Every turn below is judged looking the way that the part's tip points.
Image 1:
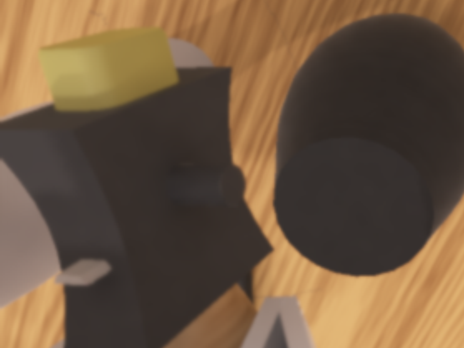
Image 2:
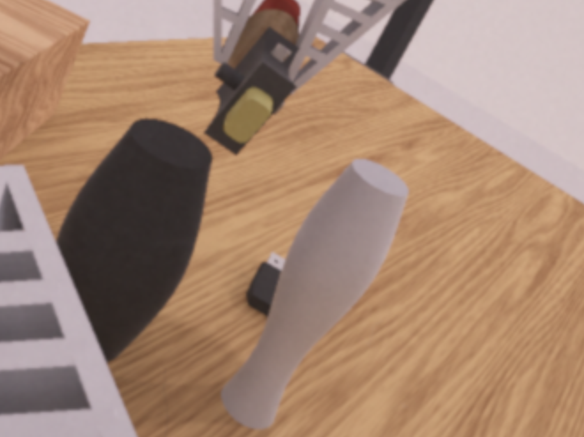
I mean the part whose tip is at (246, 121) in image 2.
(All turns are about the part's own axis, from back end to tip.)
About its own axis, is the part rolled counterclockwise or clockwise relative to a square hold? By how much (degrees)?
counterclockwise, 13 degrees
